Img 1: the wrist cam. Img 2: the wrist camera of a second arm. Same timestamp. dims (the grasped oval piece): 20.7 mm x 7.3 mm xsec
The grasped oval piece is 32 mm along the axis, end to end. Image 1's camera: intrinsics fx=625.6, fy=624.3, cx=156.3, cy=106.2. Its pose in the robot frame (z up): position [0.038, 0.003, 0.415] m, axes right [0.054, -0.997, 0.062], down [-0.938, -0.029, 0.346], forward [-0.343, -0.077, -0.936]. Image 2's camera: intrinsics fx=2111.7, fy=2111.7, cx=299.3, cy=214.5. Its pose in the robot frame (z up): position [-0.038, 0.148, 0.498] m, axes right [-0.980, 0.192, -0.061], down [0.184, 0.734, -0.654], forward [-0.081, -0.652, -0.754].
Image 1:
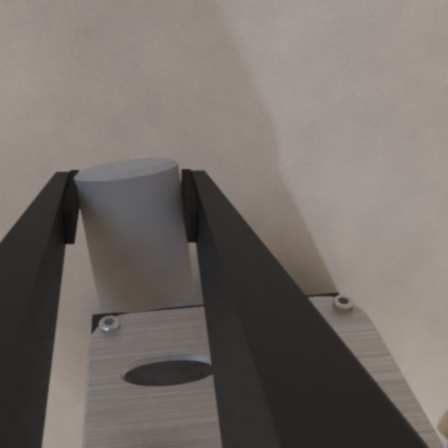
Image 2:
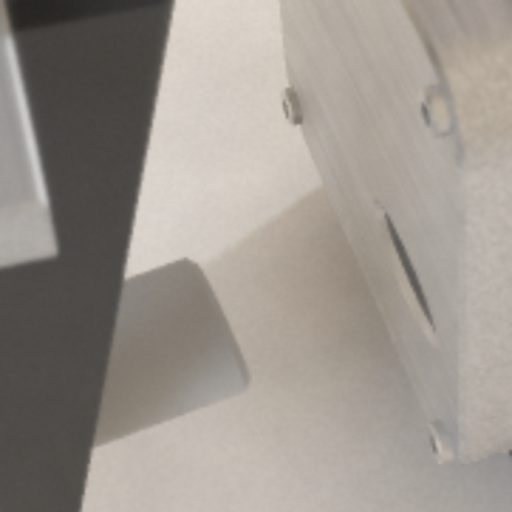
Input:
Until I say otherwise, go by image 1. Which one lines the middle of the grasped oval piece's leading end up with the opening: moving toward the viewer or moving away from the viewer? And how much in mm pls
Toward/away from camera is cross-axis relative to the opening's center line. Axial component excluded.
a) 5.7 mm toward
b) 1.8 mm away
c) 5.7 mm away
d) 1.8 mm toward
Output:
c
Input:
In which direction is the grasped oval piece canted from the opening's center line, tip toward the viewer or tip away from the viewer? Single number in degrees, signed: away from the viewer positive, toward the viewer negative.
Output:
-1
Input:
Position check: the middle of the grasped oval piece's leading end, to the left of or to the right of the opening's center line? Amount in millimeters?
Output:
3.7 mm left
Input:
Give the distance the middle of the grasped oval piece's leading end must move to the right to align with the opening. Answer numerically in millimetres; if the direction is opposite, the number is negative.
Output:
3.7
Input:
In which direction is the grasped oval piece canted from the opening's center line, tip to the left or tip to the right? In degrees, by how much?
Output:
4° right
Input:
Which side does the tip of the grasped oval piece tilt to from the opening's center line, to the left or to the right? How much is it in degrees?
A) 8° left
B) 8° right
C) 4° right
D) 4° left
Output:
C
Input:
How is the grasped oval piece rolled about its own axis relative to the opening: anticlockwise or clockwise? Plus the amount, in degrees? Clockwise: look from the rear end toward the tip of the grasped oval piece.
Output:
1° clockwise
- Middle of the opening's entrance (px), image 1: [169, 369]
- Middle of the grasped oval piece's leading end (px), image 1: [147, 303]
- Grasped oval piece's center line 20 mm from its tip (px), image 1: [134, 221]
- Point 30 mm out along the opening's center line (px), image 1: [161, 261]
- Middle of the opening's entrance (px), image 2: [404, 272]
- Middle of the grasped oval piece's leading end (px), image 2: [223, 319]
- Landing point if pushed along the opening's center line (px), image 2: [414, 265]
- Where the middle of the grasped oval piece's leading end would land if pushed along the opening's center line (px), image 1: [154, 389]
